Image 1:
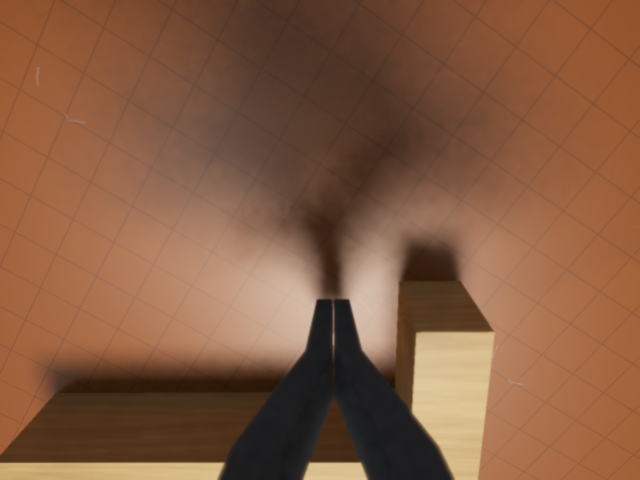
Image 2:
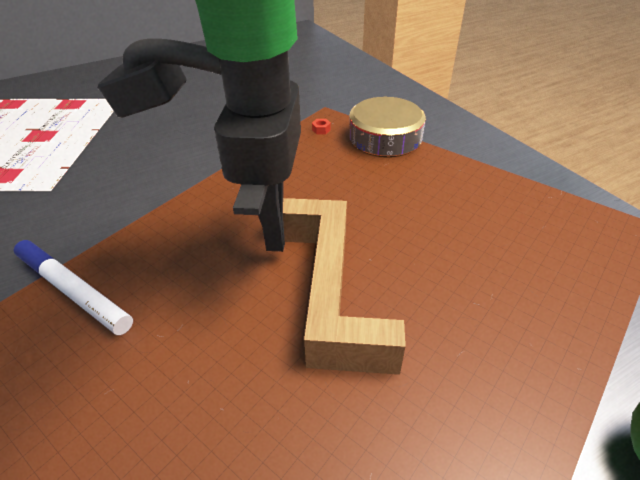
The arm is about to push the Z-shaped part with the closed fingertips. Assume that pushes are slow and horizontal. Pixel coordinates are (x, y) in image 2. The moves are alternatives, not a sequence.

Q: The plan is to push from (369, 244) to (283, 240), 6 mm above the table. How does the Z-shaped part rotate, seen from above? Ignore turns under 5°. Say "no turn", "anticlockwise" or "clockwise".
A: anticlockwise

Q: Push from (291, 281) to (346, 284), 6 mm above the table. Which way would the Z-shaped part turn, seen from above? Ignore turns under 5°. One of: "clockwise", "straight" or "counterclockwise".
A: straight

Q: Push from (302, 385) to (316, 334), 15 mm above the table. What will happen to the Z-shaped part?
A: It slides along with almost no turn.

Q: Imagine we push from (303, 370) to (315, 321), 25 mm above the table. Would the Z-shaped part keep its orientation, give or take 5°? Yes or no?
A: Yes

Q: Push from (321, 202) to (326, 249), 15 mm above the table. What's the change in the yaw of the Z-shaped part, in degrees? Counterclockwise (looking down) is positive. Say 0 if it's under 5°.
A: 0

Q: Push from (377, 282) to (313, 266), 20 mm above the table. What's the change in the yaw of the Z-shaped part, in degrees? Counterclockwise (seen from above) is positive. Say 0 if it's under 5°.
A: 0

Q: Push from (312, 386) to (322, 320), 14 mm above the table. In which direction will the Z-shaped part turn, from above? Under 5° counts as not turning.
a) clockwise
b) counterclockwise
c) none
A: c

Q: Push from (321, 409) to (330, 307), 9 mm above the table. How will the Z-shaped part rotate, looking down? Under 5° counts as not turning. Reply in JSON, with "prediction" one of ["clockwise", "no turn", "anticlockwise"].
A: {"prediction": "no turn"}
